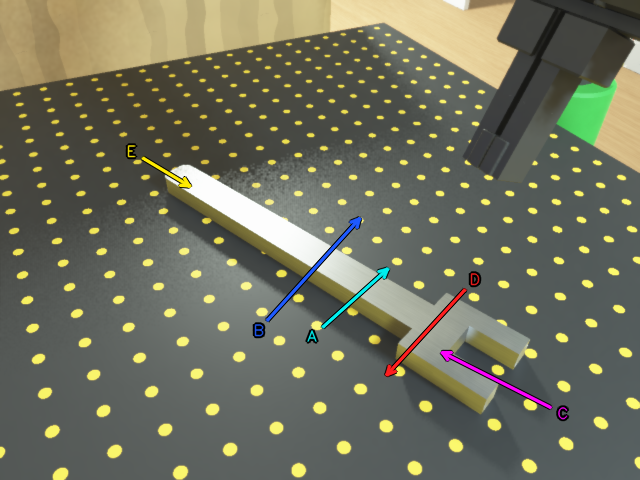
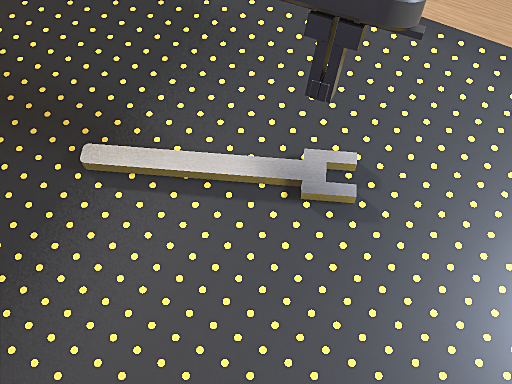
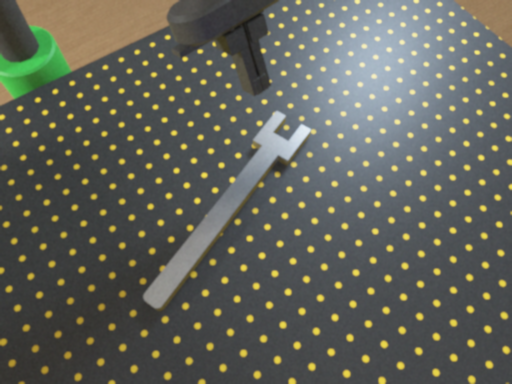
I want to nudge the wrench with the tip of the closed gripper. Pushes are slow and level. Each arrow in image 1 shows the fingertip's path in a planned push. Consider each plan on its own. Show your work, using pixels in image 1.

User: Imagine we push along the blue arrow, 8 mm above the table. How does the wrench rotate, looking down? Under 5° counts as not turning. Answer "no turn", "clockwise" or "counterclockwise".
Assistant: Center of mass: (325, 266)
Path: (267, 320) to (359, 218)
Looking along the push, its line passes 5 mm left of the center of mass.
Pushing on the left turns it clockwise.
Answer: clockwise

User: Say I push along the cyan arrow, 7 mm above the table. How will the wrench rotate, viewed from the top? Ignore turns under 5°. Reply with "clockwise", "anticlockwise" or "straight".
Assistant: Center of mass: (325, 266)
Path: (323, 326) to (387, 269)
Looking along the push, its line passes 31 mm right of the center of mass.
Pushing on the right turns it counterclockwise.
Answer: anticlockwise
